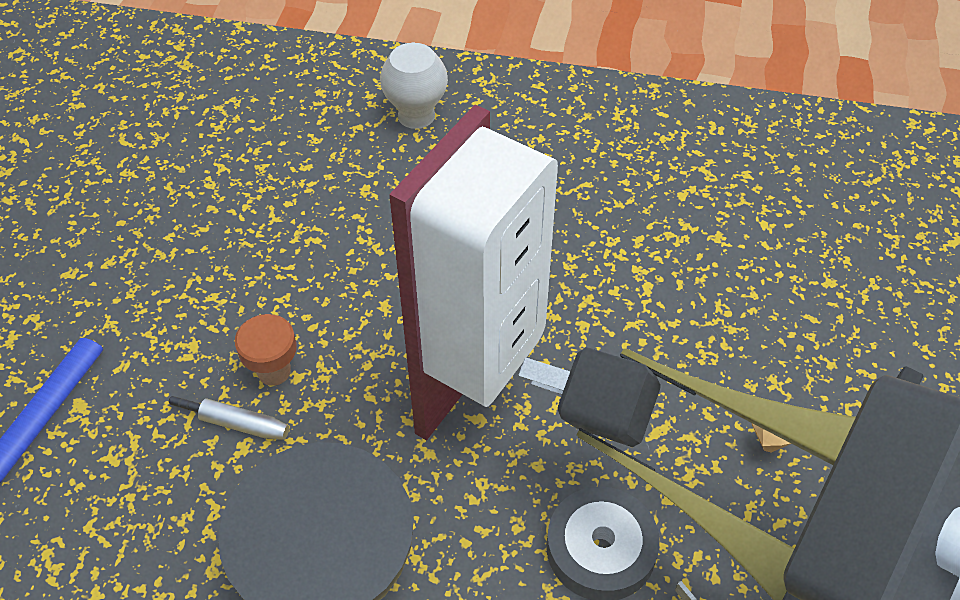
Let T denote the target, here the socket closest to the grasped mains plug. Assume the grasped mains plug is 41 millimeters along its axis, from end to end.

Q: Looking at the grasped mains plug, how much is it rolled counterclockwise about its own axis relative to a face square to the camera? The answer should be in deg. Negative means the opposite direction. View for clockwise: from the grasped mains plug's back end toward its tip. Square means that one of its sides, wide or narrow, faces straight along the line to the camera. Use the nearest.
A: -6.7
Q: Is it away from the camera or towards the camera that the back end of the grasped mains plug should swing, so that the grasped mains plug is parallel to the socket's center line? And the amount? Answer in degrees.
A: away, 6.6°
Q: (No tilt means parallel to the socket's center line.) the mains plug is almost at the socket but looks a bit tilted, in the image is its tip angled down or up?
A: its tip is angled down.
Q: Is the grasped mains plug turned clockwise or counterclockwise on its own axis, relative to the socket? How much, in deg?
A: counterclockwise, 26.4°
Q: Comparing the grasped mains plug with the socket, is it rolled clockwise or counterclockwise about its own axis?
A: counterclockwise
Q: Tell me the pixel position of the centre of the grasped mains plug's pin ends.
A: (528, 371)
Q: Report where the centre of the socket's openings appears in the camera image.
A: (518, 327)
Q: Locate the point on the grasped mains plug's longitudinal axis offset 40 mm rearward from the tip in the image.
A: (641, 407)
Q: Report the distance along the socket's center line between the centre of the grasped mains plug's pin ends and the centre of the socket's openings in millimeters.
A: 10 mm
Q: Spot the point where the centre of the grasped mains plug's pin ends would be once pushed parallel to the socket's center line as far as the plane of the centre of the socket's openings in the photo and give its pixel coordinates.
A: (503, 357)
